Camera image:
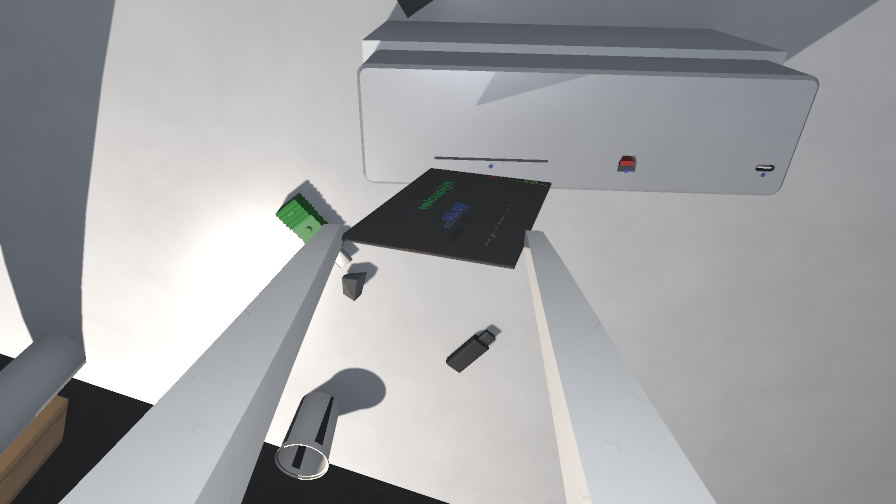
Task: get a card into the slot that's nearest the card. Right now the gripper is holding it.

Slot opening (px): (491, 159)
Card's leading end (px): (489, 175)
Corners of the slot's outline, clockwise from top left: (436, 156), (546, 159), (545, 162), (436, 159)
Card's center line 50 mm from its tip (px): (457, 212)
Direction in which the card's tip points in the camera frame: [0.30, -0.39, 0.87]
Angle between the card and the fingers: 16.7 deg
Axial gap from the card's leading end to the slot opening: 25.1 mm
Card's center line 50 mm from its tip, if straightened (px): (494, 228)
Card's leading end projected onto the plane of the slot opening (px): (487, 156)

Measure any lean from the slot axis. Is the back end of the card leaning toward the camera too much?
Yes

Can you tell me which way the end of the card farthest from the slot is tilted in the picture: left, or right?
Left

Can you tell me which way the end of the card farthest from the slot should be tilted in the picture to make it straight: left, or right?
Right

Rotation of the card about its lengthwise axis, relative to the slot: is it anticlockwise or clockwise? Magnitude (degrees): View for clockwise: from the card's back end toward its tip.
0.0 deg

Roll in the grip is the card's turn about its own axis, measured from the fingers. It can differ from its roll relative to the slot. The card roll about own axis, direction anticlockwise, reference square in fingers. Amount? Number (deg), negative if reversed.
-0.8

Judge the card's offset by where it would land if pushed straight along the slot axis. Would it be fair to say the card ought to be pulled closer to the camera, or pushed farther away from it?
pushed

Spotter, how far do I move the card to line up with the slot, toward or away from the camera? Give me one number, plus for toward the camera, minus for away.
-1.8 mm
